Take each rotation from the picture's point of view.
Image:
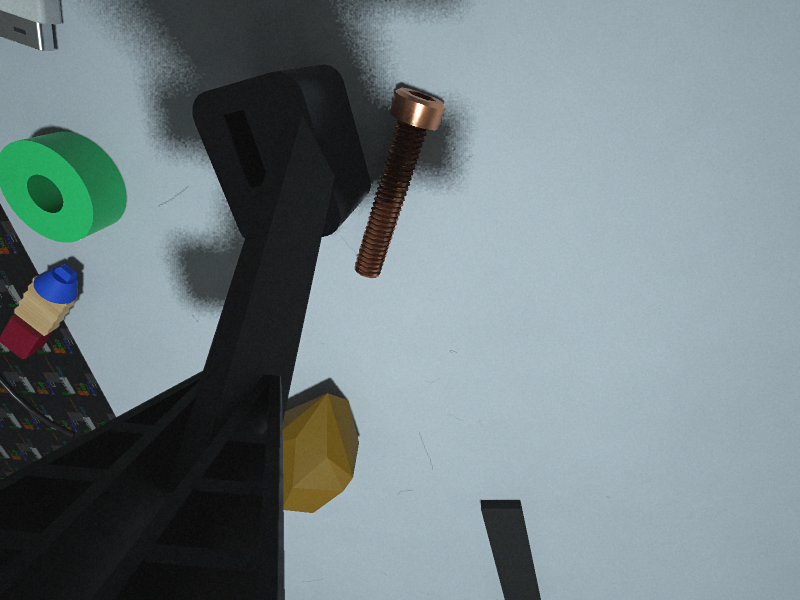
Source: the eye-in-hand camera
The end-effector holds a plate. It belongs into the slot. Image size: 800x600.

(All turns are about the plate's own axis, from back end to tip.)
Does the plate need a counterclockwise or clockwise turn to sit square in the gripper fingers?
clockwise
